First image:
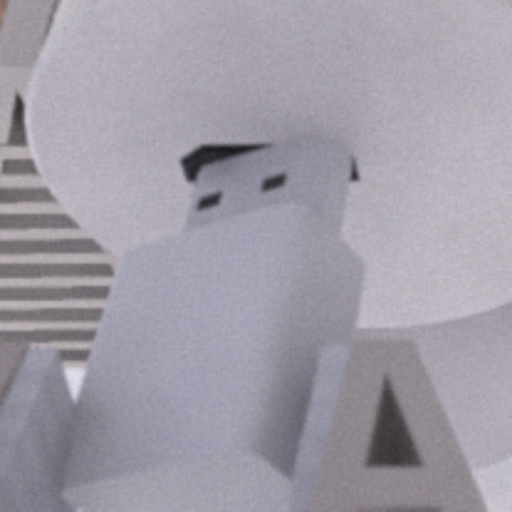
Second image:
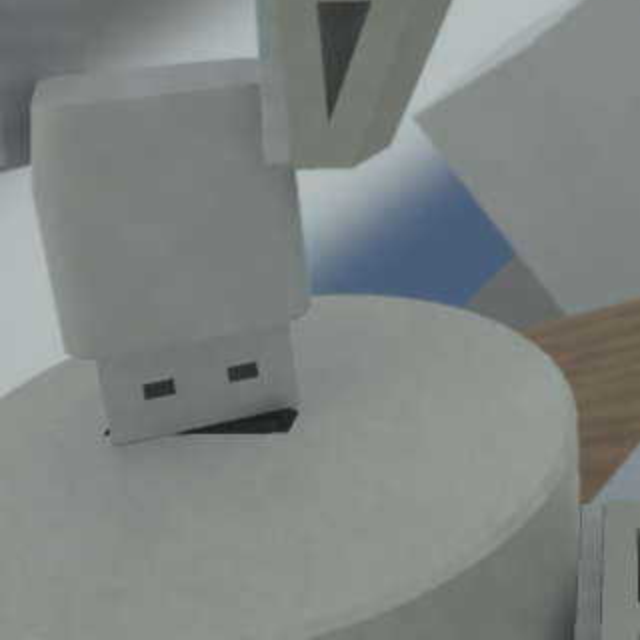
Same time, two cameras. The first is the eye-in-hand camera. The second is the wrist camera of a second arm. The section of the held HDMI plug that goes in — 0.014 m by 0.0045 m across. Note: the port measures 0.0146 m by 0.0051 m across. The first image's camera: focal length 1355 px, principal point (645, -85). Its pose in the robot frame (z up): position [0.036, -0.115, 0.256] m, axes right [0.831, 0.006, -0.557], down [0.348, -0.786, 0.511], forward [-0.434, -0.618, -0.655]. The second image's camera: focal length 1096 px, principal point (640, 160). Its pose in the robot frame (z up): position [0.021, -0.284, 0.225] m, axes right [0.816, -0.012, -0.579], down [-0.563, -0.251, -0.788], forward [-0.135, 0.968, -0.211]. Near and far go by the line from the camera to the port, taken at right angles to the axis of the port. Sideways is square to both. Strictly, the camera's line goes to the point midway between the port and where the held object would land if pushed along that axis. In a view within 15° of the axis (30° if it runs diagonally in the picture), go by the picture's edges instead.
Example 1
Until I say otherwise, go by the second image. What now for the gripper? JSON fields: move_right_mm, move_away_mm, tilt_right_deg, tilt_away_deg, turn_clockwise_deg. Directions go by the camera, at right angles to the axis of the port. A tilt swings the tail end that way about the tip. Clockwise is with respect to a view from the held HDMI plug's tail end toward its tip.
{"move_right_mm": 0.0, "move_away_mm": -0.1, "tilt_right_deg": 0, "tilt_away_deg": 0, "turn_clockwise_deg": 24}
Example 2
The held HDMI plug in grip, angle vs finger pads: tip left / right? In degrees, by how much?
0 degrees
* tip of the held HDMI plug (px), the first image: (267, 164)
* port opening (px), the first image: (268, 163)
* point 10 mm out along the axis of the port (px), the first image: (244, 266)
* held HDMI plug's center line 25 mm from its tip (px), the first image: (198, 454)
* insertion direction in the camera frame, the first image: [-0.02, -0.67, 0.74]
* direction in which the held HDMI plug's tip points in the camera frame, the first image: [-0.01, -0.67, 0.74]
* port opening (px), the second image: (207, 417)
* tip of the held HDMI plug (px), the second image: (207, 413)
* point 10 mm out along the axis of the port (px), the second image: (190, 305)
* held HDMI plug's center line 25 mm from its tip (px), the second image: (160, 120)
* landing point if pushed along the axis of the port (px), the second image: (207, 416)
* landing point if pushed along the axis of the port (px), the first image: (268, 162)
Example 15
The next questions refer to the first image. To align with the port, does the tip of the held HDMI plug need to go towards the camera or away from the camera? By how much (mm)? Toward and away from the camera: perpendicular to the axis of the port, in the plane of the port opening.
0 mm
